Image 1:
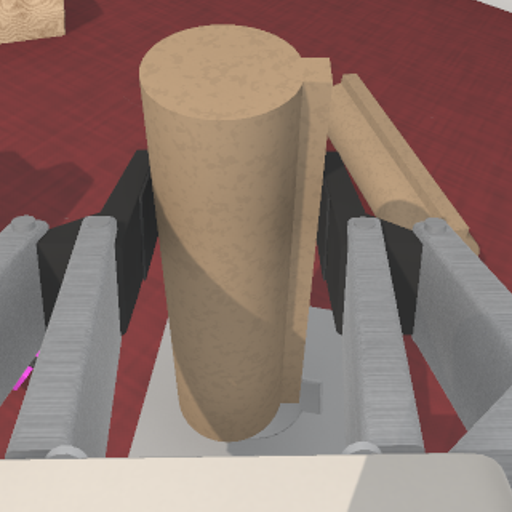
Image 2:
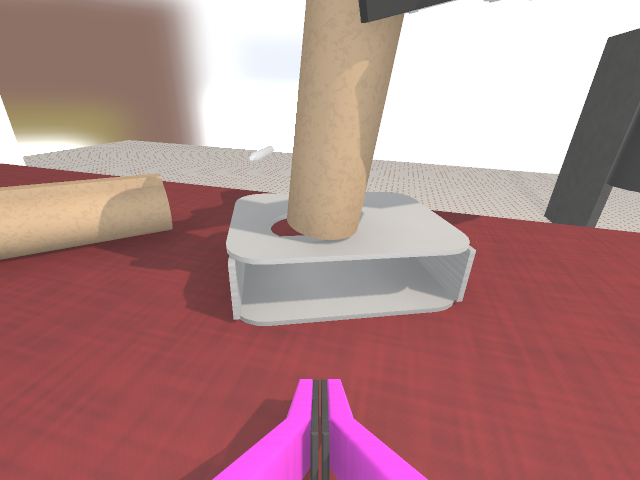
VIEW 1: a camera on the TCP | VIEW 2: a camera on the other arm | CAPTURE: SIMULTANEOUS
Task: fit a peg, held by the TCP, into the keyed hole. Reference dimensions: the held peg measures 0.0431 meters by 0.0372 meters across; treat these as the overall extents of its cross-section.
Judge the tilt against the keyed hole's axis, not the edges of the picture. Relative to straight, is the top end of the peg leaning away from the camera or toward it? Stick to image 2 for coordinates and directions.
It leans 5 degrees toward the camera.
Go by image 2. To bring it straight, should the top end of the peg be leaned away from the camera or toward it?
Lean it 5 degrees away from the camera.
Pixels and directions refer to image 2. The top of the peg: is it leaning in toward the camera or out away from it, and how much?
In toward the camera, 5 degrees
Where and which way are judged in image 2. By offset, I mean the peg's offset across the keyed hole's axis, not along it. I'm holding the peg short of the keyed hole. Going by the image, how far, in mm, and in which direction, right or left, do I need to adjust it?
8 mm, left
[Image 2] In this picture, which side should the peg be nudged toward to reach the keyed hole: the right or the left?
It should be nudged toward the left.
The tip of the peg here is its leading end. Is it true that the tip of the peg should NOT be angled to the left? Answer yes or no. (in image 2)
yes
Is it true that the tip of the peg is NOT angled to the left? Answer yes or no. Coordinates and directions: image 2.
no
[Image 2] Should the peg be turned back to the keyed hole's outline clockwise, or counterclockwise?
clockwise
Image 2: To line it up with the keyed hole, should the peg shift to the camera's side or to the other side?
the other side
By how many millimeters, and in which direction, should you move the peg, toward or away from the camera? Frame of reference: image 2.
6 mm away from the camera
